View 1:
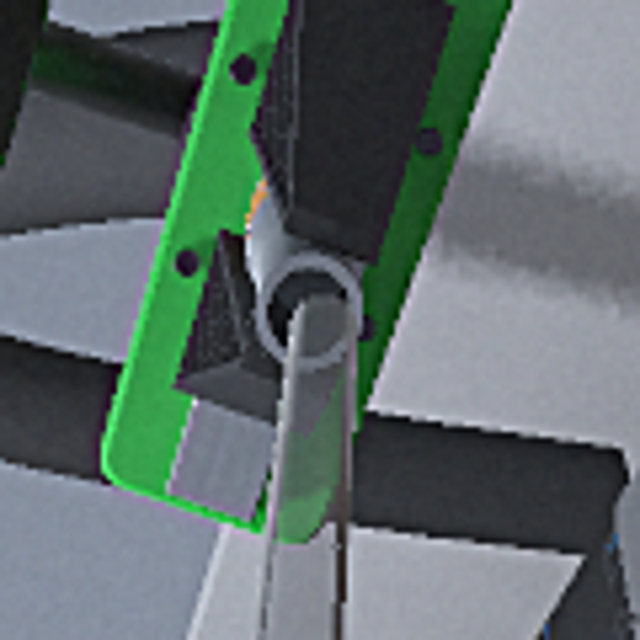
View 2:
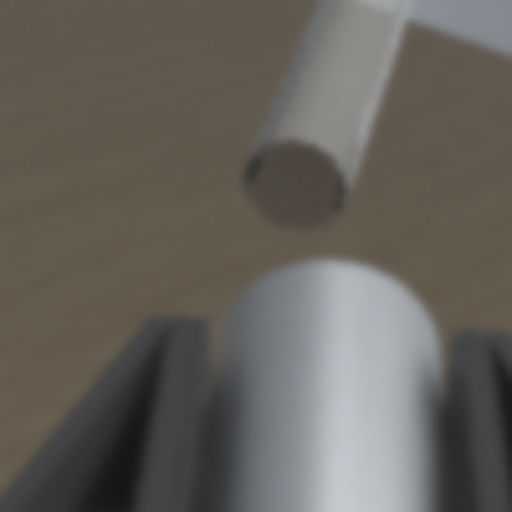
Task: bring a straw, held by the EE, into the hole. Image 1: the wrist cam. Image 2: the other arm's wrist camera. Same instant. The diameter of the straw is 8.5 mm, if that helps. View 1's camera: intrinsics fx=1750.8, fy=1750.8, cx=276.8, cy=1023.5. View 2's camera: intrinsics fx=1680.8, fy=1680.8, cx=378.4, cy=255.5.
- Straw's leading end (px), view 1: (324, 329)
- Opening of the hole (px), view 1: (309, 312)
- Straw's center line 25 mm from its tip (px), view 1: (317, 409)
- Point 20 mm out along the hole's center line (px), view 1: (310, 344)
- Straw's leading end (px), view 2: (294, 186)
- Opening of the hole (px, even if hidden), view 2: (327, 354)
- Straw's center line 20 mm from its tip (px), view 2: (337, 78)
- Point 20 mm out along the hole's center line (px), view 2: (331, 202)
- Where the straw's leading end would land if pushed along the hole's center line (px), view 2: (283, 361)
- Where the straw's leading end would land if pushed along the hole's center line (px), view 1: (321, 293)

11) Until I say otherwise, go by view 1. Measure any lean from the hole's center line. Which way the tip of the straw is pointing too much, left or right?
It points too much to the right.

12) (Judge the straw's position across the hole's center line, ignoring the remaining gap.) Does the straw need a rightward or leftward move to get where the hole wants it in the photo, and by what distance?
Leftward, 2 mm

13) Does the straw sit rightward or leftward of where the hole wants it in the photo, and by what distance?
Rightward, 2 mm

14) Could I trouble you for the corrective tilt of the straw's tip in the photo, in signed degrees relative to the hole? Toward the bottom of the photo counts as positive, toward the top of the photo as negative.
+9°

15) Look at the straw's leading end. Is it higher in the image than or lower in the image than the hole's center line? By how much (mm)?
3 mm higher

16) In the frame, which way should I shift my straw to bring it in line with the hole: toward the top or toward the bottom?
bottom
